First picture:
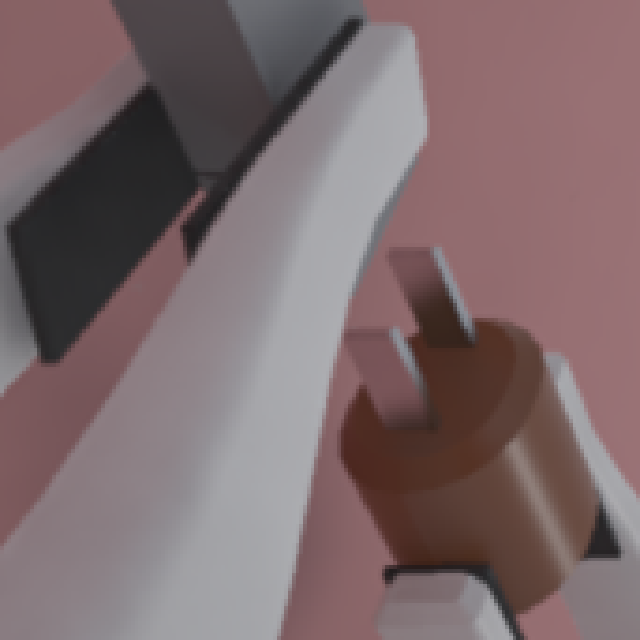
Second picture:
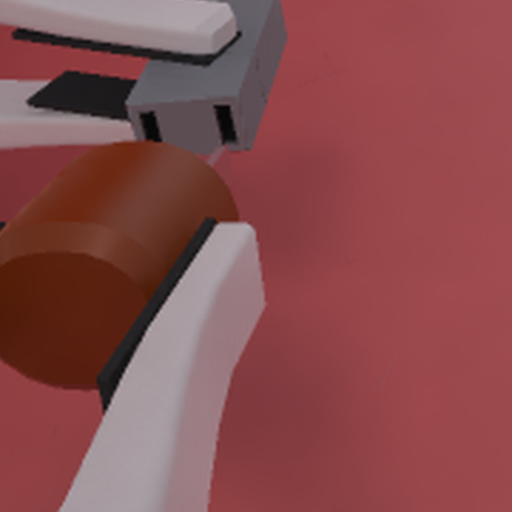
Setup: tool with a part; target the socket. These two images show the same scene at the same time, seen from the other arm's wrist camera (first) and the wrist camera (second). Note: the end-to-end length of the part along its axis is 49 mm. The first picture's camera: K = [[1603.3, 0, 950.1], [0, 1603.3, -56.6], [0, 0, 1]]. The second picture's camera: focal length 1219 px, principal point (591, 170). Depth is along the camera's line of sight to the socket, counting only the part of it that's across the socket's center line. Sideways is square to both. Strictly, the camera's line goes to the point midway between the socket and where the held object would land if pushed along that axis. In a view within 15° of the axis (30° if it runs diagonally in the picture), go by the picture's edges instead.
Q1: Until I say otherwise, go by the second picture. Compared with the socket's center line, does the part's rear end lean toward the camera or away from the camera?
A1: toward
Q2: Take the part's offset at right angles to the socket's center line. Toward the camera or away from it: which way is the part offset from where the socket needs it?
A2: Toward
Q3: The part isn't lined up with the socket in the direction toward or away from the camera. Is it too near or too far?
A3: Too near
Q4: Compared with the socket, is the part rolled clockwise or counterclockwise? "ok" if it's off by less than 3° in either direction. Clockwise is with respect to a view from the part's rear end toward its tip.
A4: ok
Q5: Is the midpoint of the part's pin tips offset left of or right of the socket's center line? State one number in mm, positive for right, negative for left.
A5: +2.2
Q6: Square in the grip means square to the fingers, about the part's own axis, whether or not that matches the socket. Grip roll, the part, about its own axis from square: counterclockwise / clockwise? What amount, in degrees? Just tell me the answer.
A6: counterclockwise, 3°
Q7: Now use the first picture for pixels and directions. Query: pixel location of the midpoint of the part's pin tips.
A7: (390, 289)
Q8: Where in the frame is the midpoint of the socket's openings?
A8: (339, 224)
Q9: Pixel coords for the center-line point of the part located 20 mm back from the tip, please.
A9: (443, 402)
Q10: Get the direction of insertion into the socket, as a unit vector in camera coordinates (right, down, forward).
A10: [-0.03, -0.77, -0.64]
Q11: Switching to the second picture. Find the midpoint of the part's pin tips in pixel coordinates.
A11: (188, 165)
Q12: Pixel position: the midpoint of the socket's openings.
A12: (188, 128)
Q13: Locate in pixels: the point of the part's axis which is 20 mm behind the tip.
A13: (146, 218)
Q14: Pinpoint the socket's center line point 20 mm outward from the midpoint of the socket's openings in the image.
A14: (163, 185)
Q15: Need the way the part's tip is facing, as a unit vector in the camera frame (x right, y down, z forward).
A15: [0.00, -0.40, 0.92]
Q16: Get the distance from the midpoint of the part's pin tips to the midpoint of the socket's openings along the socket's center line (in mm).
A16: 15.1 mm
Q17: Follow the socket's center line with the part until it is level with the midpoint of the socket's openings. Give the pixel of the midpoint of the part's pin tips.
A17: (205, 122)
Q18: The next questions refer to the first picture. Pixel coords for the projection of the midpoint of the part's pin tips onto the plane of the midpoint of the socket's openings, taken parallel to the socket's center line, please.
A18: (356, 203)
